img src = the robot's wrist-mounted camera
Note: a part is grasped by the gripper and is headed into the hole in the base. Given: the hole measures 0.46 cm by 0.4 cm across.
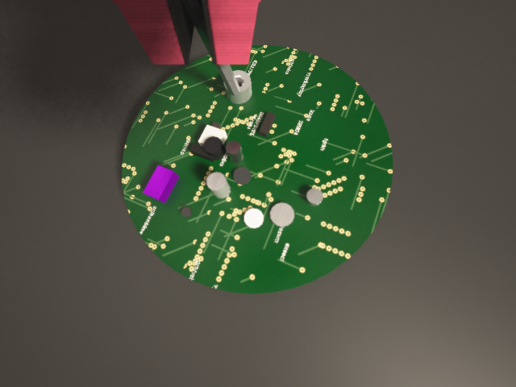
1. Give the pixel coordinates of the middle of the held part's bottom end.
x=235, y=91

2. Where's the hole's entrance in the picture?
x=237, y=81

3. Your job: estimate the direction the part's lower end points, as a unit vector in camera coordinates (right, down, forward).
[0.21, 0.13, 0.97]

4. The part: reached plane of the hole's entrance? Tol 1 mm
yes

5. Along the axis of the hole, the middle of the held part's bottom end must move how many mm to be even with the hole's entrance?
0.5 mm

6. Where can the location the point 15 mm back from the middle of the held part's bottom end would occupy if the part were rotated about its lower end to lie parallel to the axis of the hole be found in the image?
x=226, y=49

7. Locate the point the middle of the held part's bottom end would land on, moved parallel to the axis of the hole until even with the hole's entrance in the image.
x=235, y=92

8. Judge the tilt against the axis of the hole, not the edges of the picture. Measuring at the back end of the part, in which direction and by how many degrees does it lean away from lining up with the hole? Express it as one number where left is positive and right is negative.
+10°

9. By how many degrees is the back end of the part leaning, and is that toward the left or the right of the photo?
10°, toward the left.

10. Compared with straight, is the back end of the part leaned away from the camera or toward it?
Toward the camera

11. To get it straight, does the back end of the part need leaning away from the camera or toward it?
Away from the camera

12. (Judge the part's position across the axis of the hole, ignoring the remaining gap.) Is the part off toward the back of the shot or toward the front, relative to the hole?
Toward the front

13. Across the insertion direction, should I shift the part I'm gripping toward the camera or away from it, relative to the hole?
I should shift it away from the camera.

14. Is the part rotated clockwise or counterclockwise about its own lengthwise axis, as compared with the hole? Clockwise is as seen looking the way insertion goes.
counterclockwise
